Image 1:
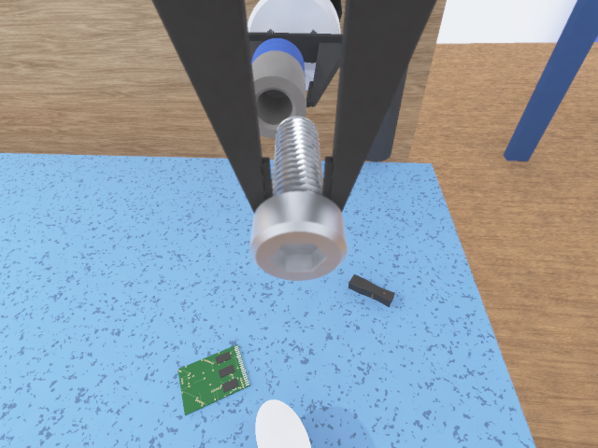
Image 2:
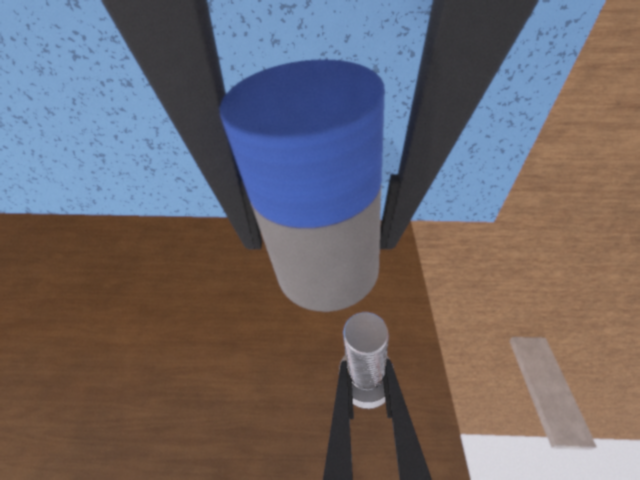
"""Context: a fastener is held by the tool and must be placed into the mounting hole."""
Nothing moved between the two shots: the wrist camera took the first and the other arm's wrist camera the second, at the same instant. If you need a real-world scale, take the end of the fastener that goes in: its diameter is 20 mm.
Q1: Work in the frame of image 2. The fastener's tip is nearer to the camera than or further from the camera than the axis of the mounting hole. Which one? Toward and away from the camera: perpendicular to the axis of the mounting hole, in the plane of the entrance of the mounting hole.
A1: nearer
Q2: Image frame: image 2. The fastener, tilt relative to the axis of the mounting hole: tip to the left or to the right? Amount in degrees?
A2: 0°
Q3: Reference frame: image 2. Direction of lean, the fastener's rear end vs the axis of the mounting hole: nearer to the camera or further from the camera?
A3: further
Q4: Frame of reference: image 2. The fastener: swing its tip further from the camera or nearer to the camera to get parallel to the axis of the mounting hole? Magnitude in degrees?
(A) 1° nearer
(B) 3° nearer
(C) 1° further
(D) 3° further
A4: D
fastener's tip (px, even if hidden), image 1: x=297, y=134
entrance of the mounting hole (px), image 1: x=273, y=109
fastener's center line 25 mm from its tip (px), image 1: x=297, y=169
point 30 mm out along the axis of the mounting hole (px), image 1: x=271, y=138
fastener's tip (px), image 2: x=365, y=332
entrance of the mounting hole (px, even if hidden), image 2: x=327, y=266
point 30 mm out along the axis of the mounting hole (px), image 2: x=333, y=308
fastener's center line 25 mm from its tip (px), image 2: x=366, y=353
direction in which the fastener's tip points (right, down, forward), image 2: [-0.11, -0.63, -0.77]
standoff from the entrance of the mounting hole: 39.0 mm
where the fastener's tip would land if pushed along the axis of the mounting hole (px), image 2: x=364, y=280
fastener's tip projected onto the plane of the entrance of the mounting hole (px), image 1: x=296, y=97
